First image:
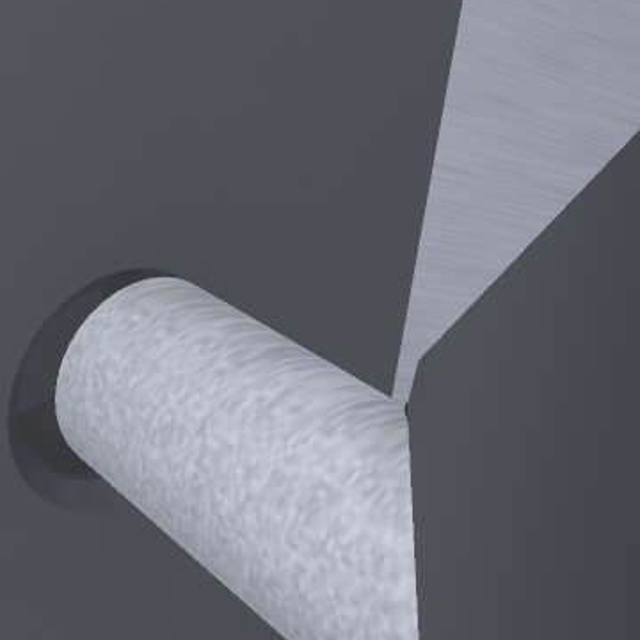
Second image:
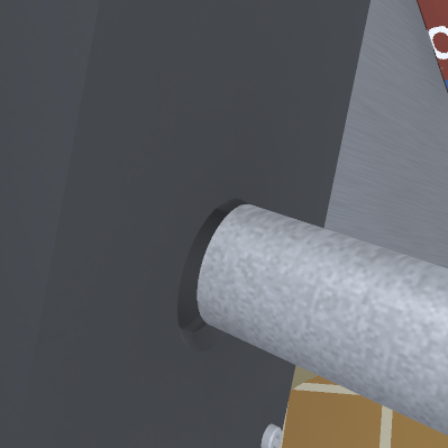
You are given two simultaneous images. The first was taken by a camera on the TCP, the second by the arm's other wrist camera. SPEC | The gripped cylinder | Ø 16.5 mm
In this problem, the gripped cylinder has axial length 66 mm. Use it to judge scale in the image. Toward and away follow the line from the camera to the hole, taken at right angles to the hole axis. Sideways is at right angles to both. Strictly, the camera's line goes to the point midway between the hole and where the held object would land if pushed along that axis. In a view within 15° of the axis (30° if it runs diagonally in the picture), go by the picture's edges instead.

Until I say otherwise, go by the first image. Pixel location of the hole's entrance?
[121, 389]
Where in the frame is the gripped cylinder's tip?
[144, 373]
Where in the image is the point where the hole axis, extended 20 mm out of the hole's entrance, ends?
[275, 492]
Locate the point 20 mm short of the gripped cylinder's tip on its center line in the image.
[297, 482]
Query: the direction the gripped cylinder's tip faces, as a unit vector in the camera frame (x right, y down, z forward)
[-0.61, -0.18, 0.77]
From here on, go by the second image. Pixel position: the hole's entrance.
[219, 275]
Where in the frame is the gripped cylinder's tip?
[231, 264]
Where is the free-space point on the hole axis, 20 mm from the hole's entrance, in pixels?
[397, 340]
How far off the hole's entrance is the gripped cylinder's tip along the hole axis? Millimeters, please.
0 mm
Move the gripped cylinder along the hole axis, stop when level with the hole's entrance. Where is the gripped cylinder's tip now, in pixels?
[228, 263]
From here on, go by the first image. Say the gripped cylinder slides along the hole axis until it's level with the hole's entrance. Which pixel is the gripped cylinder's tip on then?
[141, 371]
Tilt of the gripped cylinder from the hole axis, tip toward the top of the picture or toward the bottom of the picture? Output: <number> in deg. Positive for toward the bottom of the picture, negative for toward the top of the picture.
-2
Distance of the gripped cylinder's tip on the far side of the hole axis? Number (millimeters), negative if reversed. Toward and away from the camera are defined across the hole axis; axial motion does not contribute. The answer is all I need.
1
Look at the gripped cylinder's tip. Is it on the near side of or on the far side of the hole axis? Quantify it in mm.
1 mm to the far side
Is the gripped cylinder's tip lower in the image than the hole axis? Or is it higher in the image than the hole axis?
higher
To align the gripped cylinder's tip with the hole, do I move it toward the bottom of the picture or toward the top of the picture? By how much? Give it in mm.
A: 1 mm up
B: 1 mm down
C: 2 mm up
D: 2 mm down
D
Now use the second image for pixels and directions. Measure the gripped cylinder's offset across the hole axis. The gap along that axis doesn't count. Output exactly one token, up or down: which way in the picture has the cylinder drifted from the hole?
up
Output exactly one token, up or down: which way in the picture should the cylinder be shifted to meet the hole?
down
